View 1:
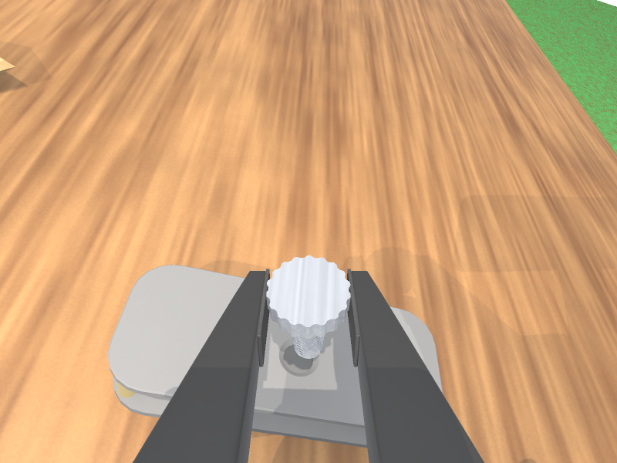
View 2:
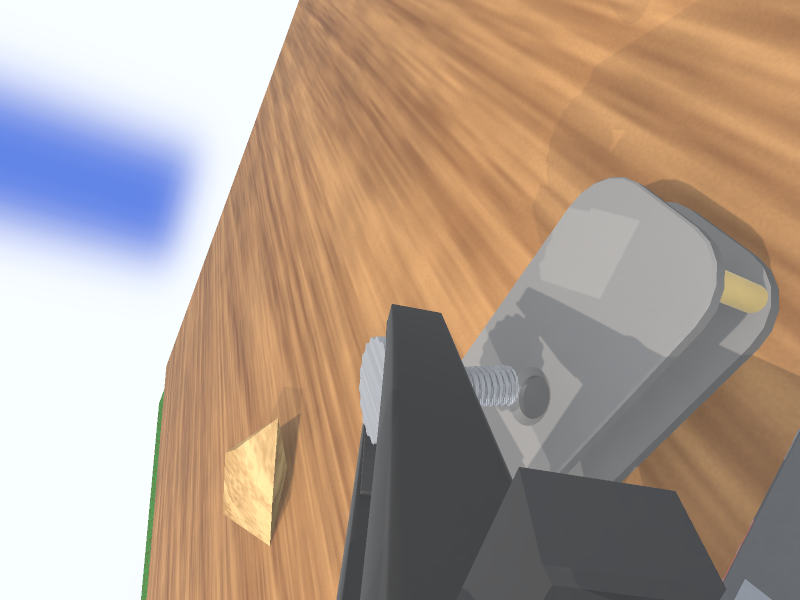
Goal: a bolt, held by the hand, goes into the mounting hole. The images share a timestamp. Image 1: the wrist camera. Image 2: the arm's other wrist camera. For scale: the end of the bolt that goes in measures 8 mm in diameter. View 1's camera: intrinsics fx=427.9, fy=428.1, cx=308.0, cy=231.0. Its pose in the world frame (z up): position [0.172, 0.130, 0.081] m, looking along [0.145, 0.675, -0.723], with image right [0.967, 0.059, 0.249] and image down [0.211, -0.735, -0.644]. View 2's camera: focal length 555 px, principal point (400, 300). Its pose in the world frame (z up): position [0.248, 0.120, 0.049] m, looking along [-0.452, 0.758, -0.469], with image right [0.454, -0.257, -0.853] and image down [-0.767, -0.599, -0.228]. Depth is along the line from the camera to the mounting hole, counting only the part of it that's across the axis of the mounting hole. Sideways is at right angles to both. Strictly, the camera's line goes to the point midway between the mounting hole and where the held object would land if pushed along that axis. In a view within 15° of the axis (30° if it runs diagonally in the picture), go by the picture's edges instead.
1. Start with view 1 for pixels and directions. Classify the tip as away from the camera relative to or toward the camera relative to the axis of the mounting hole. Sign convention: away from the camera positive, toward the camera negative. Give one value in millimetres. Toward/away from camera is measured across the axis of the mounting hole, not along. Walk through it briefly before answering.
View 1: tip at (308, 345), mounting hole at (299, 356)
View 2: tip at (508, 385), mounting hole at (529, 396)
Let g be the gap along the axis, d the offset away from view 1's camera, and s the offset to the right in view 1
s ≈ 0.8 mm
In view 1 it looks 3.6 mm out along the axis: 0.48 g + 0.88 d - 0.01 s = 3.6
In view 2 it looks 4.1 mm out along the axis: 0.73 g + 0.33 d - 0.6 s = 4.1
Solving: g = 5.9 mm, d = 0.9 mm
So: +0.9
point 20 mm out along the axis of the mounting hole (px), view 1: (318, 321)
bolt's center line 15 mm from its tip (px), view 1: (308, 317)
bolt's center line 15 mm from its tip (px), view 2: (438, 388)
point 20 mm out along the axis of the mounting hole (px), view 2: (447, 379)
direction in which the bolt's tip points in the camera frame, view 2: [0.94, 0.02, 0.35]
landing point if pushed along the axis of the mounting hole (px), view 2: (530, 389)
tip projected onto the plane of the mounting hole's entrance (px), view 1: (303, 355)
